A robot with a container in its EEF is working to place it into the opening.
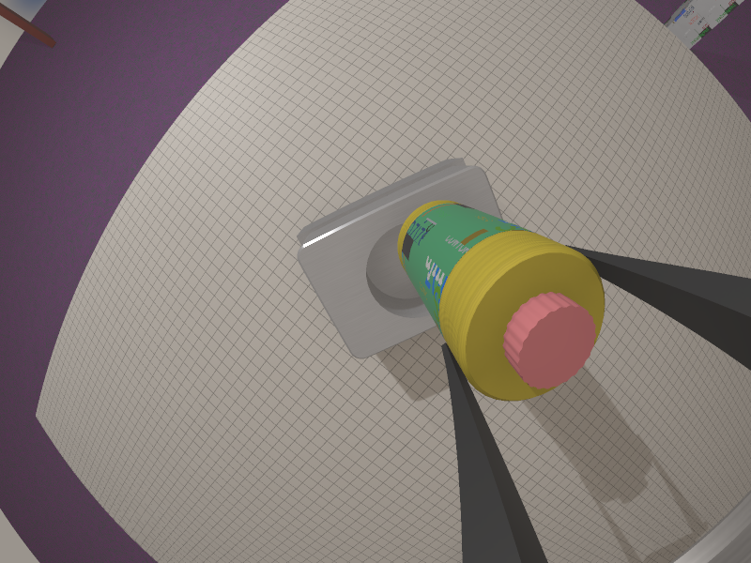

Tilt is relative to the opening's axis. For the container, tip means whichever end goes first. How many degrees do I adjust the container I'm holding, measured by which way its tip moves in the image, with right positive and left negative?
2°
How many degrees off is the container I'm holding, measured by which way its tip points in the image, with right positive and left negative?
-2°
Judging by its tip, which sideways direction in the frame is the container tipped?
Left
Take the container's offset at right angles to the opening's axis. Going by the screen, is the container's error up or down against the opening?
The error is up on the screen.
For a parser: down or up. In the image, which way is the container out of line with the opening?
up
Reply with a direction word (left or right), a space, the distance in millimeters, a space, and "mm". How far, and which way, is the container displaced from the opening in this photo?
right 16 mm
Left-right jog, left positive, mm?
16 mm
